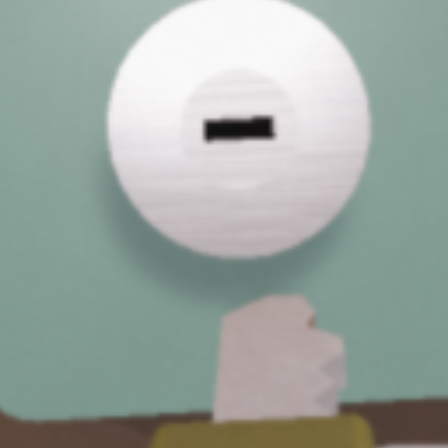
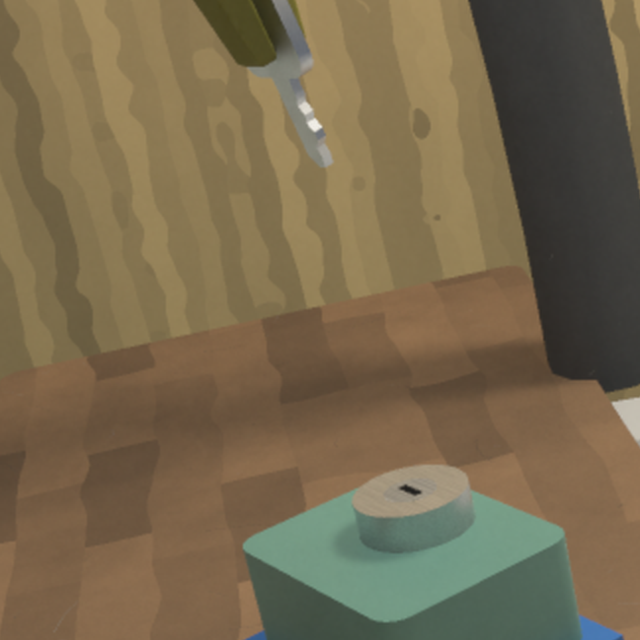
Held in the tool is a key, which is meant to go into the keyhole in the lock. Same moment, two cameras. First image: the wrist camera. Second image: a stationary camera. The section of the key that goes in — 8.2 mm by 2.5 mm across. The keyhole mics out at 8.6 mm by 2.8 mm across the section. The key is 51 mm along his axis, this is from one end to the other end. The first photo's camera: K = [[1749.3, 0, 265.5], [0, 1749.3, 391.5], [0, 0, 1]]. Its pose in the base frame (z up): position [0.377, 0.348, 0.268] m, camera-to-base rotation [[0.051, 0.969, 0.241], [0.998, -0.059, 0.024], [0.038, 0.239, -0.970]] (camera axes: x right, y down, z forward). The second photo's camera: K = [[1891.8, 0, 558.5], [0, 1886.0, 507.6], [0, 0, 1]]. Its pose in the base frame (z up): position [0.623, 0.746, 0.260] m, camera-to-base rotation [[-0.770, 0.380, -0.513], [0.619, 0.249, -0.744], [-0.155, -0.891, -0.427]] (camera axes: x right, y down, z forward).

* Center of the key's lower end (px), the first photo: (284, 312)
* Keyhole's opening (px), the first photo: (239, 129)
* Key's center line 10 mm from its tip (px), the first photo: (283, 374)
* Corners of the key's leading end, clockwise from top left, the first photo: (265, 296), (301, 294), (303, 327), (268, 329)
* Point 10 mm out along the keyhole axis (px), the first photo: (241, 137)
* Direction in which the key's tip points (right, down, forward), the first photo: [0.02, -0.44, 0.90]
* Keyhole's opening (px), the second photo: (410, 490)
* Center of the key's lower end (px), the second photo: (326, 165)
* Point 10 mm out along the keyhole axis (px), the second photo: (402, 455)
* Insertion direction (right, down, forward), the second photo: [0.16, 0.89, 0.43]
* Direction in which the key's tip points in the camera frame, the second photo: [0.36, 0.80, 0.48]
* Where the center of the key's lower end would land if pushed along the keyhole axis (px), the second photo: (398, 497)
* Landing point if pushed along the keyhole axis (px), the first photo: (248, 166)
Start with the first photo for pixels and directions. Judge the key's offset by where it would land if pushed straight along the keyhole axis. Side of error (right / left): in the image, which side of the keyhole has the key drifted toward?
Right
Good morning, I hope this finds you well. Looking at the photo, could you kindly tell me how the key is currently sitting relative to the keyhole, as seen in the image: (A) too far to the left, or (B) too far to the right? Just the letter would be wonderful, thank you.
B
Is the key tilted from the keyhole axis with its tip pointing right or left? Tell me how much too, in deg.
Right, 3 deg
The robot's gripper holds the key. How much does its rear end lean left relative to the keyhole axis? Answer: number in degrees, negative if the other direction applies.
3
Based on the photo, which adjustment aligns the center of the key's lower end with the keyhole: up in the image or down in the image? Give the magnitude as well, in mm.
Up, 4 mm
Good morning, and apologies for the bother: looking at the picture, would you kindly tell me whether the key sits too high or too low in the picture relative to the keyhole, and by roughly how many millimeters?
Too low, by 4 mm
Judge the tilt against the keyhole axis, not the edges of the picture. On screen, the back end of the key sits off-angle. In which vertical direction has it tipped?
Down
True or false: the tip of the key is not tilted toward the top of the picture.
False
